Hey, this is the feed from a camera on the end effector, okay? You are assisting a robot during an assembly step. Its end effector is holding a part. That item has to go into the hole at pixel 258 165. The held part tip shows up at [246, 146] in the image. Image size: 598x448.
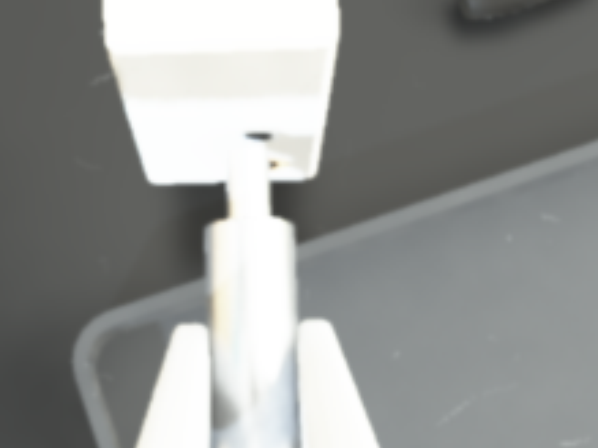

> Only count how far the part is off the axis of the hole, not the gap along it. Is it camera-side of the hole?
Yes.
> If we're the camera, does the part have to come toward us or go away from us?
away from us
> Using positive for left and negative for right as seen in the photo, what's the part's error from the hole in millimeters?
+1.6 mm
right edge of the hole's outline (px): [280, 164]
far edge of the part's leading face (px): [247, 150]
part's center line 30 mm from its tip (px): [253, 372]
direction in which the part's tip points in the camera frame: [-0.03, -0.99, 0.16]
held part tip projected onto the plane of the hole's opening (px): [246, 129]
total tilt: 0.0°
